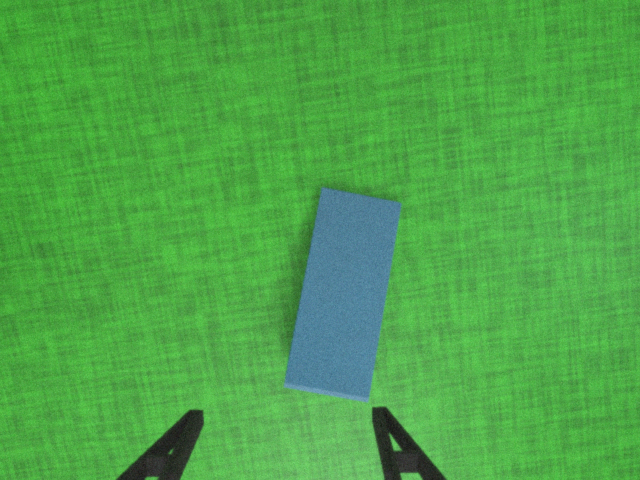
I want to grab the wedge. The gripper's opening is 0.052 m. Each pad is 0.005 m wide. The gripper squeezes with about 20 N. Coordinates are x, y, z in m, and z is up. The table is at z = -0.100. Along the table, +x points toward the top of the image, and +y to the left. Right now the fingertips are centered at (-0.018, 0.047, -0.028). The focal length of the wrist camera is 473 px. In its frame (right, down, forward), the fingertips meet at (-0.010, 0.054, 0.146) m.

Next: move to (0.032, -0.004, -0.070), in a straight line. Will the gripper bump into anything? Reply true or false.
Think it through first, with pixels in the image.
Path of the gripper's tip: (288, 415) to (426, 235)
Height above the table: 0.072 m to 0.030 m
Nothing is in the way.
Answer: false

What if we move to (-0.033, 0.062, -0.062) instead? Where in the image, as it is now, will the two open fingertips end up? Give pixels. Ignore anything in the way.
(186, 405) and (321, 403)

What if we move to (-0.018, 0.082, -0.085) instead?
(151, 346) and (273, 344)

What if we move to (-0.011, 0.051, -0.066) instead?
(216, 346) and (350, 344)
